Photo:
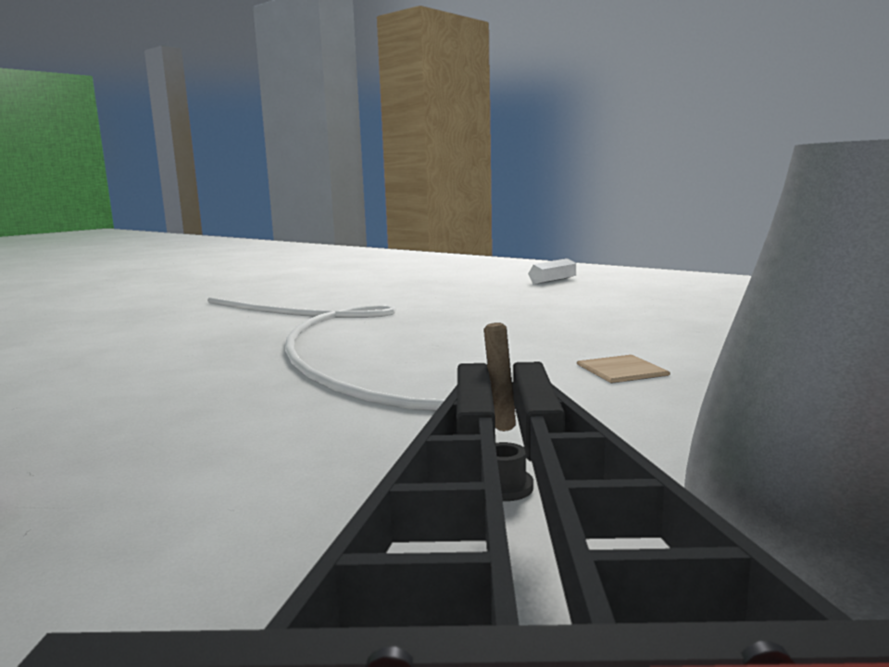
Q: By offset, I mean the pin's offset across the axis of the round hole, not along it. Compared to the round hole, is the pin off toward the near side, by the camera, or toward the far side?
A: Toward the near side, 6.6 mm.

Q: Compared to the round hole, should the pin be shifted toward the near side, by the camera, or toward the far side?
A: Toward the far side, 6.6 mm.

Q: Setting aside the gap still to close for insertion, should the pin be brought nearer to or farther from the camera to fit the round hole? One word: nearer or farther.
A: farther

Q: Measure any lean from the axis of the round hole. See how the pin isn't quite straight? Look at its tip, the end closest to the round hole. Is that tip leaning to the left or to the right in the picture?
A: Right

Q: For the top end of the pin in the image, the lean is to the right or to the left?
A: left

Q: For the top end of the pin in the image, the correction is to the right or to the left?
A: right
